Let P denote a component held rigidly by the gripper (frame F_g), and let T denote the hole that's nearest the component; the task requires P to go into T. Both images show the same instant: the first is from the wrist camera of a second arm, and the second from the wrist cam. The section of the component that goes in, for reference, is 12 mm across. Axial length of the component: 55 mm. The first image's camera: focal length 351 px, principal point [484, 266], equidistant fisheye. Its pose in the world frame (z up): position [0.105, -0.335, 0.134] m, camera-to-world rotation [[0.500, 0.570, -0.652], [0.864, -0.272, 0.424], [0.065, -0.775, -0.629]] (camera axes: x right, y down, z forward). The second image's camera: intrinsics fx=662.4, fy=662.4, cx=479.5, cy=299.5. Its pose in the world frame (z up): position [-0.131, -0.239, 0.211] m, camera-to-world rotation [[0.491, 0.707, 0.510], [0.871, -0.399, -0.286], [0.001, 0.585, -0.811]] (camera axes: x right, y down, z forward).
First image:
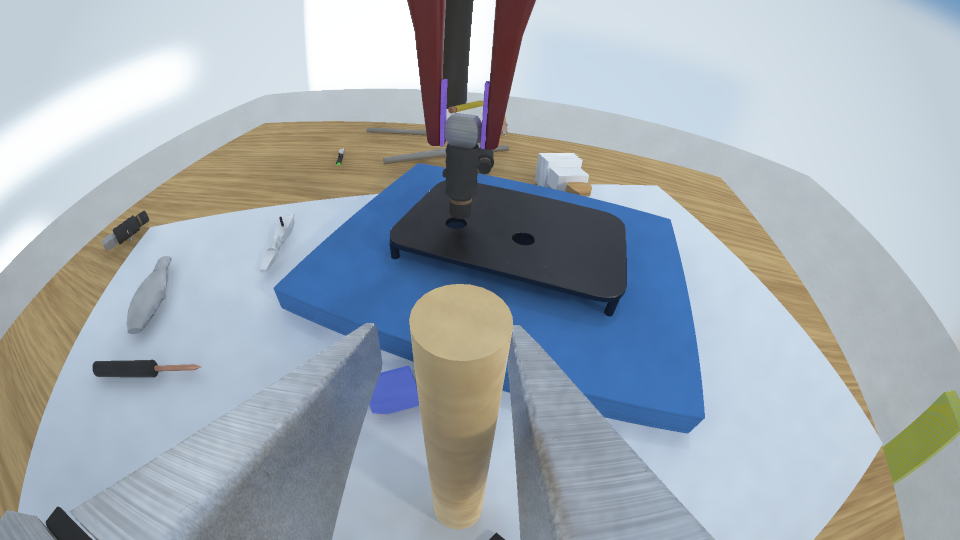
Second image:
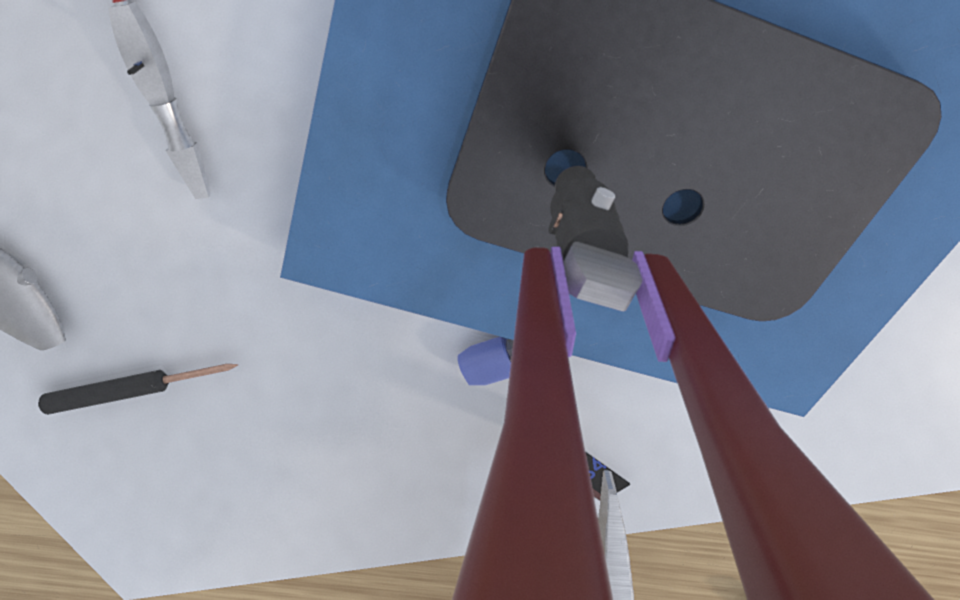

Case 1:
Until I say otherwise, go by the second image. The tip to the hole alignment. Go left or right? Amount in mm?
1.7 mm left
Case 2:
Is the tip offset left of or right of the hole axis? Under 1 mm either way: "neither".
Right
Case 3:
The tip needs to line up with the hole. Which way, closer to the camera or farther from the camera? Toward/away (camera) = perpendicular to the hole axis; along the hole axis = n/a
Closer
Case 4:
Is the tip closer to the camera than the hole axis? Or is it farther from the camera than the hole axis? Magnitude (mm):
2.0 mm farther
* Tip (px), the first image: [460, 213]
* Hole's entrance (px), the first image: [456, 222]
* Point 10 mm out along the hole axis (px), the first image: [456, 207]
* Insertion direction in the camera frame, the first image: [-0.06, 0.78, 0.63]
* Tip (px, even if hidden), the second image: [575, 184]
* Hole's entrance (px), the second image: [565, 169]
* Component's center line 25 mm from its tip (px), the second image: [587, 227]
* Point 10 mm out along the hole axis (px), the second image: [569, 184]
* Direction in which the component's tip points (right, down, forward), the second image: [0.00, -0.58, 0.81]
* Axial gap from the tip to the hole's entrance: 6.9 mm
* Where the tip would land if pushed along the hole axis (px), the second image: [572, 174]
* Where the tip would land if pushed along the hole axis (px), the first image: [459, 224]
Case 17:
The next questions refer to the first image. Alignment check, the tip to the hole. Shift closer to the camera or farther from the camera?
Farther
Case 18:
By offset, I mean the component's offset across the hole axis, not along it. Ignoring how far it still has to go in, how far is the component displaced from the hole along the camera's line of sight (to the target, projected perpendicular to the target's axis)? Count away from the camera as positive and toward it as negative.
-1.5 mm
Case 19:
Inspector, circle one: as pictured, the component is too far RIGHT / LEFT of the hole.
Right
